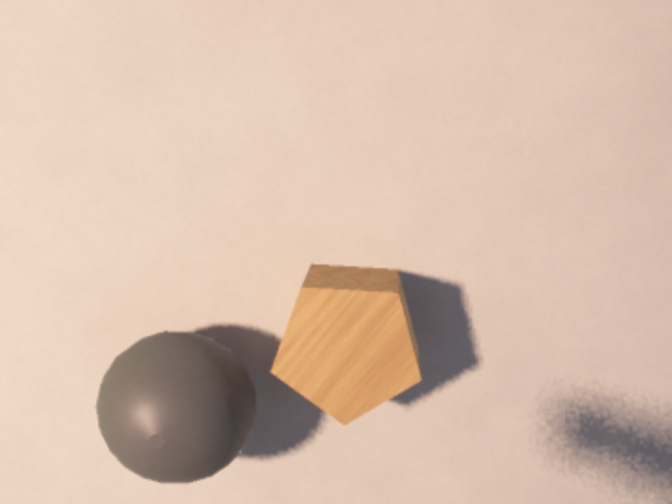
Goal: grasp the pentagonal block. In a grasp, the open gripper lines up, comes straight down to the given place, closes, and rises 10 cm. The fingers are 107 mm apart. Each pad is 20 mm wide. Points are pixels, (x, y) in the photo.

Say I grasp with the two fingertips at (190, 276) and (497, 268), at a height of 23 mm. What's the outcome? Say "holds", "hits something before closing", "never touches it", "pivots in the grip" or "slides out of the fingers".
holds
